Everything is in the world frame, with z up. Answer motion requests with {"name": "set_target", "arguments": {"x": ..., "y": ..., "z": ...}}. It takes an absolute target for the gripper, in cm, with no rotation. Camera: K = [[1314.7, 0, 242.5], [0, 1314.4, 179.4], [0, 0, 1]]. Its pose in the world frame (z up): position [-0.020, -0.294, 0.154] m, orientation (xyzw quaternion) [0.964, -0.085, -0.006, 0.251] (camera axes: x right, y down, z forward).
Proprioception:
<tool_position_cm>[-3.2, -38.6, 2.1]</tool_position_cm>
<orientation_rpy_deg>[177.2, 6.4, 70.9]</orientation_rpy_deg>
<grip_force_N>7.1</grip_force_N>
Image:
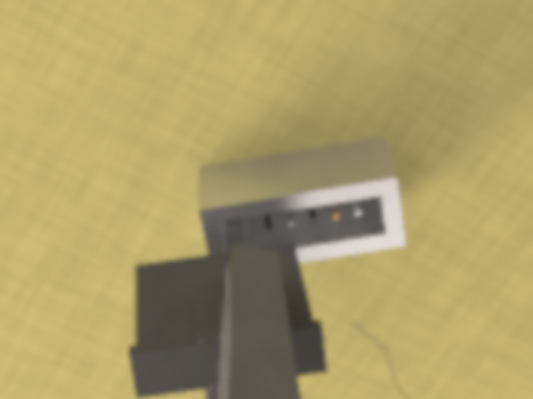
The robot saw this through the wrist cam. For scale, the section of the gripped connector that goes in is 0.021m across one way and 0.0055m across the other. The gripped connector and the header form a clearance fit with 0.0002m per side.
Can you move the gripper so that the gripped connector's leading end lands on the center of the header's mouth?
{"name": "set_target", "arguments": {"x": -2.0, "y": -38.2, "z": 1.9}}
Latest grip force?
7.1 N
